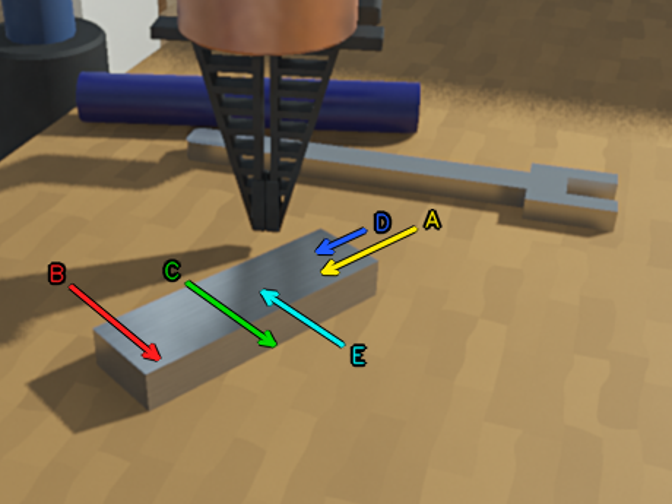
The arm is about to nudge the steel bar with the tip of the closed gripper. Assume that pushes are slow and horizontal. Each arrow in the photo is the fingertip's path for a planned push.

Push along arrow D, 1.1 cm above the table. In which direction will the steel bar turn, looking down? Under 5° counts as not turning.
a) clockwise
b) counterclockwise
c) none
c
